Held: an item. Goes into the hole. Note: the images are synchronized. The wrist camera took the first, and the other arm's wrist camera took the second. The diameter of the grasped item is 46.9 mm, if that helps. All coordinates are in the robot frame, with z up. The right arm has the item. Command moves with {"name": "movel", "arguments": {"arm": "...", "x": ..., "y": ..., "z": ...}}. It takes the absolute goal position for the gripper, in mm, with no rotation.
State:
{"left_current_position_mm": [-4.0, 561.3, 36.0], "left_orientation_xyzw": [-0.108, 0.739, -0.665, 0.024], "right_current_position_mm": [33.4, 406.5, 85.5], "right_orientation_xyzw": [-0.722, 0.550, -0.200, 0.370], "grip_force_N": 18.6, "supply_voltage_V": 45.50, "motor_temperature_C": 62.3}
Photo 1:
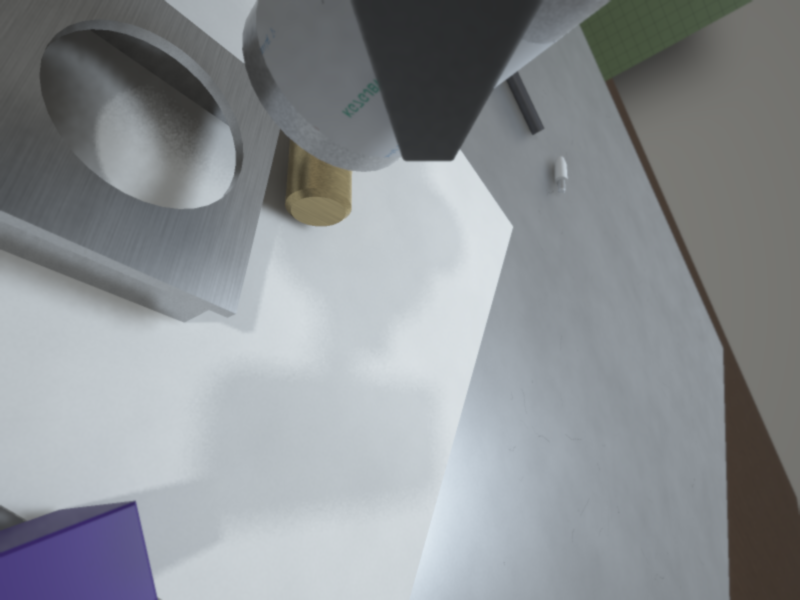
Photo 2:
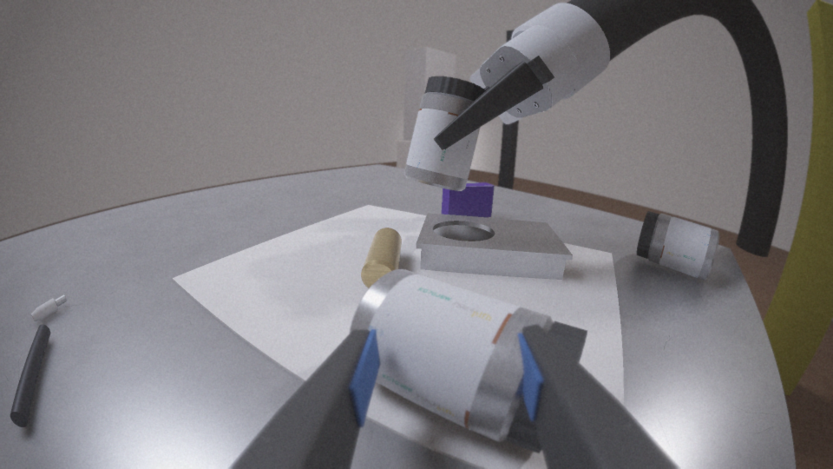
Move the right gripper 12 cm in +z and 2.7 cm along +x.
{"name": "movel", "arguments": {"arm": "right", "x": 60.4, "y": 406.5, "z": 205.5}}
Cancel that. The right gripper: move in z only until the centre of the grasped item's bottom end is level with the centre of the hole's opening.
{"name": "movel", "arguments": {"arm": "right", "x": 33.4, "y": 406.5, "z": 48.6}}
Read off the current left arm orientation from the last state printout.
[-0.108, 0.739, -0.665, 0.024]
